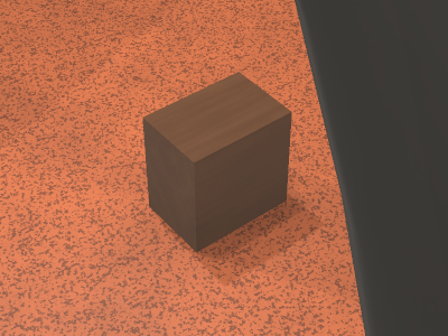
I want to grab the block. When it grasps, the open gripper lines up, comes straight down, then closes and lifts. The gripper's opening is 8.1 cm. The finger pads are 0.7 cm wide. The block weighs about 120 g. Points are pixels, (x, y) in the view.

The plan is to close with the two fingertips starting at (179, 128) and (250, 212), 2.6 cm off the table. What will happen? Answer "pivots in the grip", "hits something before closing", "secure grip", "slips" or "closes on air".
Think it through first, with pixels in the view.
Way in: clear.
The fingers overlap it by 4.1 cm from their tips.
Width at the pads: 4.6 cm
Once gripped, the pads press on it about 5° from head-on.
Weight: about 120 g
Center of mass: (218, 160), 0.2 cm horizontally from the middle of where it's gripped
The pads can hold that.
Answer: secure grip
